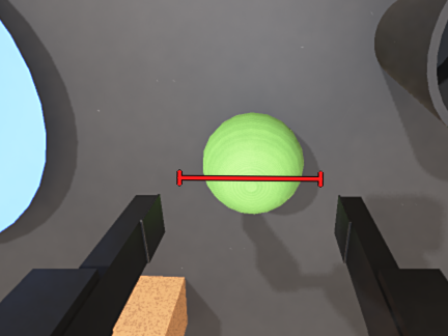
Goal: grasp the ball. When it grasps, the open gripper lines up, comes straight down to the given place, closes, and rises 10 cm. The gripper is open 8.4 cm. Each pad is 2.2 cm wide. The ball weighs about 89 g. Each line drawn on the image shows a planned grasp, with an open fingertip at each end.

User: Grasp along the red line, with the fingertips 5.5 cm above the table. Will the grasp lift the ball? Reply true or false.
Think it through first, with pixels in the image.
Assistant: Open fingertips: [179, 177] and [320, 179]
Way in: clear.
The fingers overlap it by 1.1 cm from their tips.
They meet a corner or a slope.
That's too steep for friction to hold.
Answer: false
